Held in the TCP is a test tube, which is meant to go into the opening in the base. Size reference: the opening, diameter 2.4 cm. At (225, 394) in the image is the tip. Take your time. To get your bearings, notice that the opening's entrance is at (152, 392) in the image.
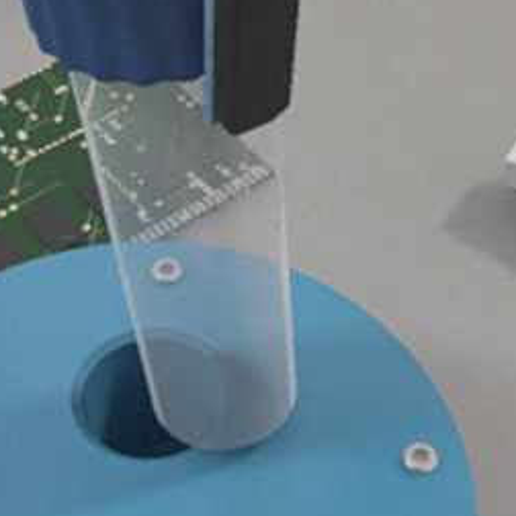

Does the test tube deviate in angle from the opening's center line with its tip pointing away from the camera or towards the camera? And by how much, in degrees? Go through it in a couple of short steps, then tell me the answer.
If it were straight, the test tube would be seen about 34° from end-on
It's seen about 38° from end-on
Its back end leans 38 - 34 = 4° away from the camera, so its tip points towards the camera
Final answer: towards, 4°
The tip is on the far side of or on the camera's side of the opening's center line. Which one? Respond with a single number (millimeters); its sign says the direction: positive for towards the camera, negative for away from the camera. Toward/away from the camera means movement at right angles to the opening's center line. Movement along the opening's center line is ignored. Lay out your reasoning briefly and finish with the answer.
Tip at (225, 394), opening at (152, 392)
Gap along the axis ≈ 2.3 mm
Pushed straight in, it lands at (225, 402)
Its miss has a component of 19.4 px towards the camera
Scale that way ≈ 5.07 px/mm
Offset = 19.4 / 5.07 = 3.8 mm
Final answer: 3.8
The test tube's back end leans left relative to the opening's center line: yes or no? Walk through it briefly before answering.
Tip at (225, 394)
50 mm back along its center line: (185, 143)
If it were straight, that would be at (209, 162)
The difference has a component of 20.4 px left
At about 8.28 px/mm, that's 20.4 / 8.28 = 2.5 mm
Its back end leans asin(2.5 / 50) = 3° that way, so its tip points right
Final answer: yes
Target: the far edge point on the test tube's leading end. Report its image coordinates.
(218, 346)
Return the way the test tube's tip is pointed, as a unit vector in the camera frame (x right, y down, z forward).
[0.05, 0.57, 0.82]
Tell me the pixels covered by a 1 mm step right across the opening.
6.1
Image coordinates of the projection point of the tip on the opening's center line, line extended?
(150, 384)
